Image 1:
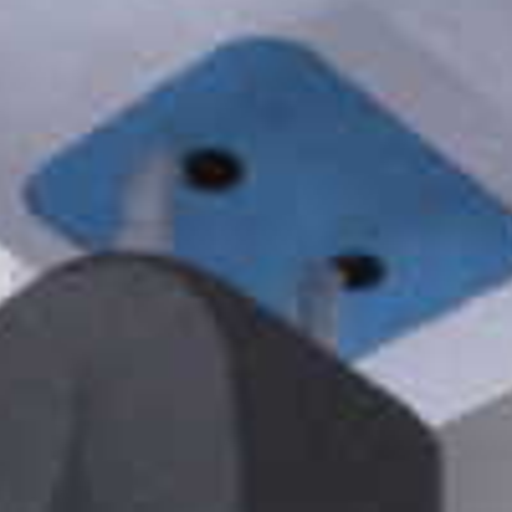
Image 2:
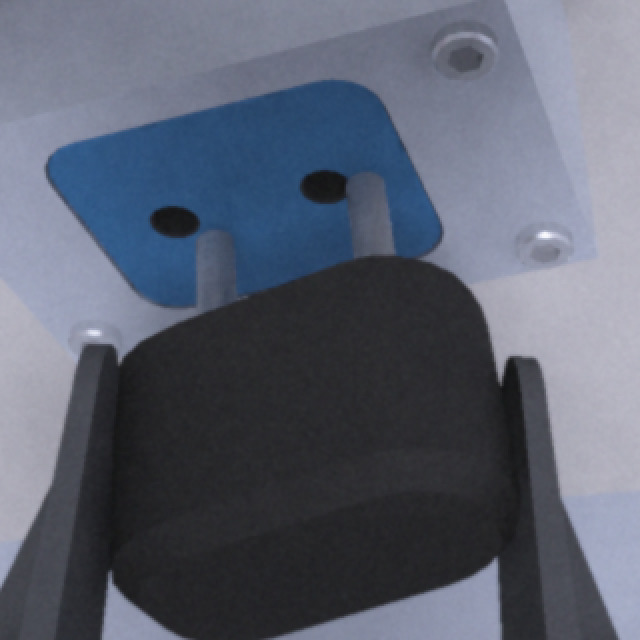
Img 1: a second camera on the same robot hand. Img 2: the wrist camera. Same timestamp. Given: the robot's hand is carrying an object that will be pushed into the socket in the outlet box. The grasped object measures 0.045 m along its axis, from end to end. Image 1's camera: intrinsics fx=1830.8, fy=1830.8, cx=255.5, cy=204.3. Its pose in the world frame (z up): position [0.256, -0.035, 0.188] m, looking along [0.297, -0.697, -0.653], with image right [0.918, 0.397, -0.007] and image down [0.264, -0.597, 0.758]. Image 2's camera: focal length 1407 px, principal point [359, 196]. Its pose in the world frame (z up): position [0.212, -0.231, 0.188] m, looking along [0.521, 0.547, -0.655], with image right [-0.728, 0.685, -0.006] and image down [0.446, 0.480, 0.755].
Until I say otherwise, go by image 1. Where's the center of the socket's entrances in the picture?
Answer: [286, 223]
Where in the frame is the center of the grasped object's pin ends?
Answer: [242, 221]
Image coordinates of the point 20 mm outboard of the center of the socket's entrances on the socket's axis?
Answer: [287, 408]
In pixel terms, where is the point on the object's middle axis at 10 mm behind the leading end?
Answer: [231, 306]
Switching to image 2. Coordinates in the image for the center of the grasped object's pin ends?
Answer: [288, 211]
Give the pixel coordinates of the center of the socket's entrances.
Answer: [249, 205]
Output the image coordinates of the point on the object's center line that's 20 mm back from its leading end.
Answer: [300, 351]
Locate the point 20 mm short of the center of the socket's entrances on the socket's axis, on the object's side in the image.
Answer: [238, 347]
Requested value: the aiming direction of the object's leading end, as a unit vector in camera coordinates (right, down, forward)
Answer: [-0.10, -0.72, 0.68]
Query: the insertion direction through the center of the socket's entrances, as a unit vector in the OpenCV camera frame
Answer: [0.01, -0.76, 0.66]
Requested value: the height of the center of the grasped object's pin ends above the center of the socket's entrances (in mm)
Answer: 2.8 mm
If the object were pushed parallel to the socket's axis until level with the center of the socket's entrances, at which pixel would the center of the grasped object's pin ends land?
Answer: [289, 193]
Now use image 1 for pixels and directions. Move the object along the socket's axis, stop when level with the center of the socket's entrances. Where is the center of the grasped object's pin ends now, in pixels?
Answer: [242, 197]
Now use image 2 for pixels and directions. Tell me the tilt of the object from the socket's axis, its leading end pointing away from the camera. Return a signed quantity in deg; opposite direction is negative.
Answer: 3
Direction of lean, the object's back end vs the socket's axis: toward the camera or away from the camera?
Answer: Toward
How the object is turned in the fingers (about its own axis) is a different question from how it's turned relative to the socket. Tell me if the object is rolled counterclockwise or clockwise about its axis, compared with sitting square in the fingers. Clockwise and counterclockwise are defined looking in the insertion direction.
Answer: Counterclockwise
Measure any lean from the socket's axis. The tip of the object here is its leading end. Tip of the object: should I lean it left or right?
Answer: Right.
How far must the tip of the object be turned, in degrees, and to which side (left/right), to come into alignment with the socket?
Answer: 6 degrees, right
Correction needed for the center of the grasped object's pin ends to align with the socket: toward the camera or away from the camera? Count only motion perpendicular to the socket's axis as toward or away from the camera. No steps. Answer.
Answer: Away
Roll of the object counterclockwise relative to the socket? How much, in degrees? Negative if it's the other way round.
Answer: 4
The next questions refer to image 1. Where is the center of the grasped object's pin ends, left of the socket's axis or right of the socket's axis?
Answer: Left
